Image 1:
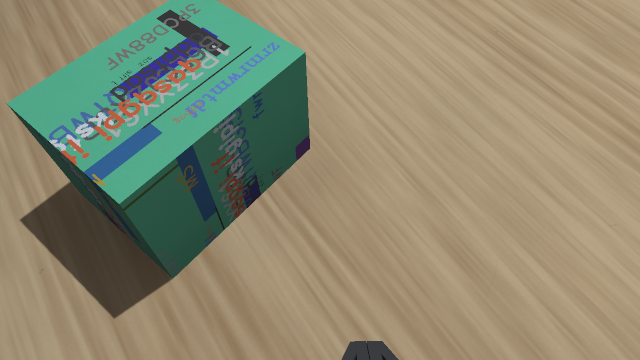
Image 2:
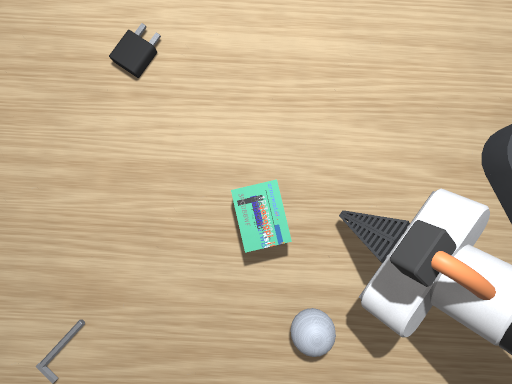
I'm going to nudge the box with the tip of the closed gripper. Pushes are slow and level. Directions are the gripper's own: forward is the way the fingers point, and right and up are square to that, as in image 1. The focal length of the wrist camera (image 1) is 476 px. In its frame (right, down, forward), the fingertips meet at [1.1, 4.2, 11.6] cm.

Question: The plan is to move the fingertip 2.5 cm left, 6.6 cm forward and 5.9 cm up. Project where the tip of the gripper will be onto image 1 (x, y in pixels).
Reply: [278, 88]

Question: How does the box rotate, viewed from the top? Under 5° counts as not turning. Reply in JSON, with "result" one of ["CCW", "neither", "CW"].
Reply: {"result": "CCW"}

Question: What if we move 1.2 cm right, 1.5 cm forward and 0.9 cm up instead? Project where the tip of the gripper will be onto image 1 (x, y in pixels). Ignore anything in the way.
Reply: [404, 291]

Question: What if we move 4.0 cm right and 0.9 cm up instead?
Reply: [533, 319]

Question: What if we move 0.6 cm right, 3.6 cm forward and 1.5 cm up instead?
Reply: [376, 239]
